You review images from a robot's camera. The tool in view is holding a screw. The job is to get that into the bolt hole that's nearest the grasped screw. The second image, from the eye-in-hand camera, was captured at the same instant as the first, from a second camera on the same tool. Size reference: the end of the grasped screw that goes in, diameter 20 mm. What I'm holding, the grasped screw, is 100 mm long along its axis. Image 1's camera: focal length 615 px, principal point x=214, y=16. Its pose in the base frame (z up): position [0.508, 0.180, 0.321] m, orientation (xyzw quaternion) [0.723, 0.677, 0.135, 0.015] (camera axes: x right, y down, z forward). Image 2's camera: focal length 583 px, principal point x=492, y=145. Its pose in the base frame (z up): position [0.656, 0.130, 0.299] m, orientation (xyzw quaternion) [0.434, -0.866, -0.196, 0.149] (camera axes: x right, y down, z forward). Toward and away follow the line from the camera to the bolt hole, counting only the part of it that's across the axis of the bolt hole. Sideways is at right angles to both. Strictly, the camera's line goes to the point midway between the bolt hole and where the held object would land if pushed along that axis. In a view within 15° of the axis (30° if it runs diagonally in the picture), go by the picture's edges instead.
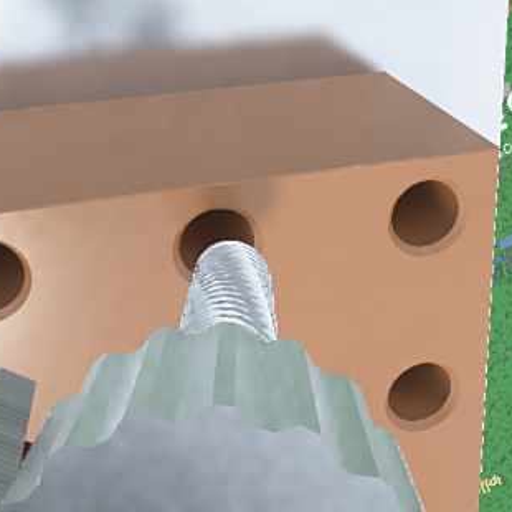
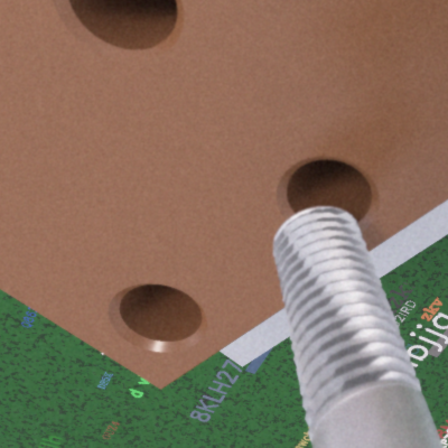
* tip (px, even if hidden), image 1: x=232, y=278
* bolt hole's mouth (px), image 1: x=218, y=247
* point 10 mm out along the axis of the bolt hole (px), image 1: x=225, y=269
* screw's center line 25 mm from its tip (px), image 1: x=229, y=321
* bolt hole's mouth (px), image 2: x=328, y=200
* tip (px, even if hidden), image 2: x=316, y=237
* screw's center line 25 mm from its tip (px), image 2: x=340, y=317
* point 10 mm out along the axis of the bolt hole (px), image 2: x=321, y=223
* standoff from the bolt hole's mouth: 14.6 mm
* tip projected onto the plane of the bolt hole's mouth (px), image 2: x=326, y=202
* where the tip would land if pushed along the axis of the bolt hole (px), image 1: x=221, y=246
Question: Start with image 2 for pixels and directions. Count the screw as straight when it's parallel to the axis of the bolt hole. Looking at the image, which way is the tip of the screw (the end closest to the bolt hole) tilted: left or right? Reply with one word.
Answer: left
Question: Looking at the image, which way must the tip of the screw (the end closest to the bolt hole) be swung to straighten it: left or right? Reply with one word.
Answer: right
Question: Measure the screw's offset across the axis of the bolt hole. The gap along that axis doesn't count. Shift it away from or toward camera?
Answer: Toward
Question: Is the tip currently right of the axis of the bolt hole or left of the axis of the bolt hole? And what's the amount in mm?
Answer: 0.2 mm left
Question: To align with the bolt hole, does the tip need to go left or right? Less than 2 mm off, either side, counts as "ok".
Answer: ok
